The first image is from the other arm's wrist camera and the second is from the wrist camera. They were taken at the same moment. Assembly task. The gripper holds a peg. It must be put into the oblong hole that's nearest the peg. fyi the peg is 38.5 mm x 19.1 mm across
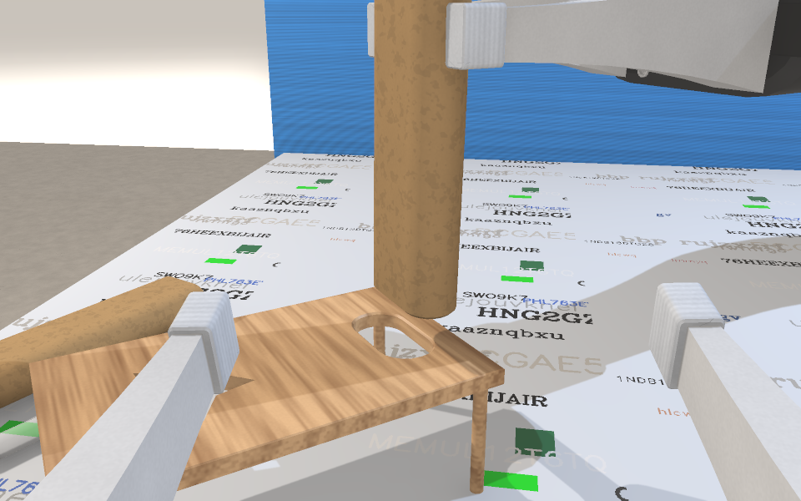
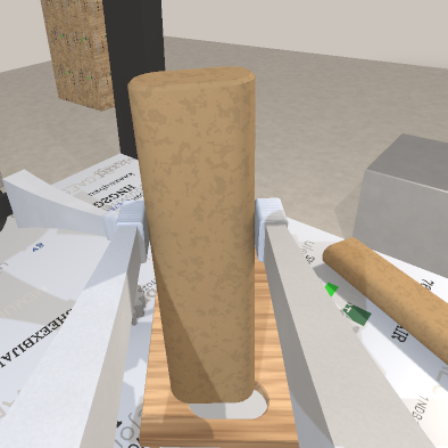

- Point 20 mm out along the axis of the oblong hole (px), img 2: (227, 371)
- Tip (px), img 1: (413, 297)
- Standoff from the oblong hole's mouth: 16 mm
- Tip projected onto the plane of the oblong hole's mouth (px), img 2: (212, 407)
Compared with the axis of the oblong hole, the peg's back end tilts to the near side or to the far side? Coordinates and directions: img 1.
Near side
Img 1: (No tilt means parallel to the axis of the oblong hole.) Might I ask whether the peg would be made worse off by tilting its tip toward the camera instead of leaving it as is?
No
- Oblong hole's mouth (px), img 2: (227, 398)
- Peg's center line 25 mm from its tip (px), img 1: (415, 230)
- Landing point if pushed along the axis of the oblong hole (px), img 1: (413, 338)
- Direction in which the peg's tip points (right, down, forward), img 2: [0.09, 0.88, 0.47]
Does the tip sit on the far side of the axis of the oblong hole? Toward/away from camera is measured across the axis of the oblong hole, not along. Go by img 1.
No
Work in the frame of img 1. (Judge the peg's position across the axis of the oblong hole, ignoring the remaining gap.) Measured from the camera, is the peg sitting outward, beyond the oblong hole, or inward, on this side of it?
Inward
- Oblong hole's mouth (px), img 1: (392, 333)
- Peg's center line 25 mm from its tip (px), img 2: (209, 347)
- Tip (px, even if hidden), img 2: (212, 385)
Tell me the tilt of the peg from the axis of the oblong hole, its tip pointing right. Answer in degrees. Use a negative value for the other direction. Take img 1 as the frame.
-1.0
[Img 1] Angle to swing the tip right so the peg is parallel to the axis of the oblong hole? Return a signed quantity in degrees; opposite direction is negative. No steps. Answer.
+1.0
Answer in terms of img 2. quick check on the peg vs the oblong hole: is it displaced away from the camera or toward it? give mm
toward the camera, 5 mm
